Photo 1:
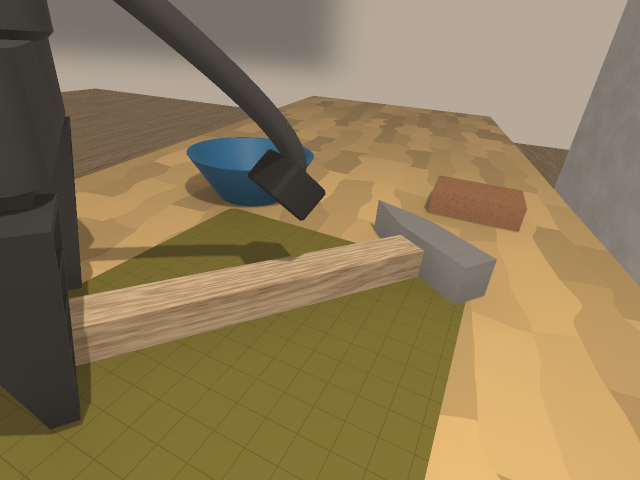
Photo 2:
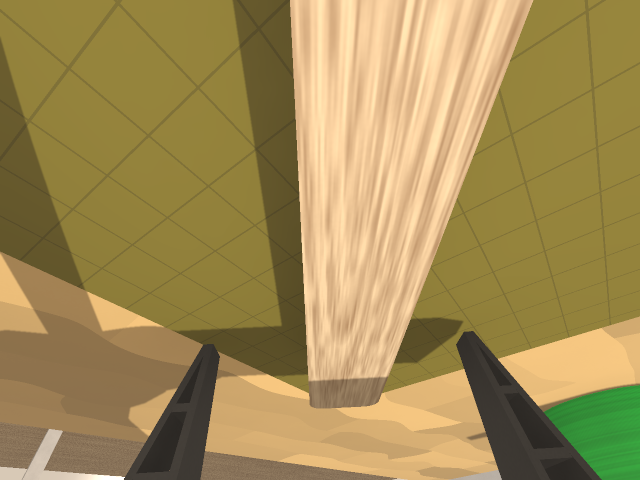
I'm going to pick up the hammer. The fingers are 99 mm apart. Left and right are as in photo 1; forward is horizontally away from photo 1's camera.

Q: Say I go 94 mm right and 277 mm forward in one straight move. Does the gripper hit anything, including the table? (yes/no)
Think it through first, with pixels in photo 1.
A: Path of the gripper's tip: [69, 341] to [289, 181]
Height above the table: 5 mm to 5 mm
After 52 mm, a finger hits the hammer at [163, 308].
Answer: yes
